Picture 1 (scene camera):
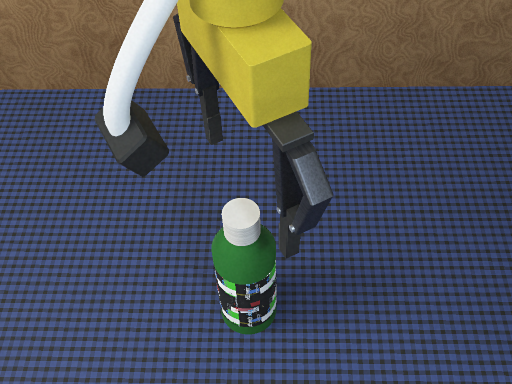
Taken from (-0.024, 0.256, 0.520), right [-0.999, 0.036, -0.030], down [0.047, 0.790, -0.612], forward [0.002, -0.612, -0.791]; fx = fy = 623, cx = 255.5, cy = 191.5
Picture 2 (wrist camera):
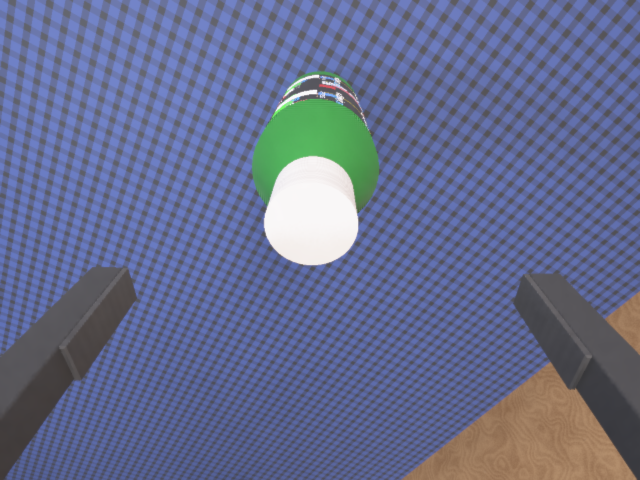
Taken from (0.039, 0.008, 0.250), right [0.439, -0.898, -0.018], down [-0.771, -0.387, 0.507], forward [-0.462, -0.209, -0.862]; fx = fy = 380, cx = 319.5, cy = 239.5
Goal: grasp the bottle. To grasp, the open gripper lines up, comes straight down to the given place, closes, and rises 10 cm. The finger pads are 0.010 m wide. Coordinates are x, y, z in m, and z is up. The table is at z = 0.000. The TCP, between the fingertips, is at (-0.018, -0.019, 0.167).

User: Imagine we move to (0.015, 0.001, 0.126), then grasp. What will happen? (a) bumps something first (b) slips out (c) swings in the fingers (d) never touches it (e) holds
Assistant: d

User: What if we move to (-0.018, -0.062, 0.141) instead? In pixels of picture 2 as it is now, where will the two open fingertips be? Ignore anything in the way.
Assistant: (285, 282) and (581, 287)

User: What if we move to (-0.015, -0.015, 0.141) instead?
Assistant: (157, 224) and (477, 228)

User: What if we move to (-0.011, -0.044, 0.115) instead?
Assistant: (256, 214) and (521, 217)

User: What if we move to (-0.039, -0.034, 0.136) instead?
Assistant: (195, 287) and (473, 291)
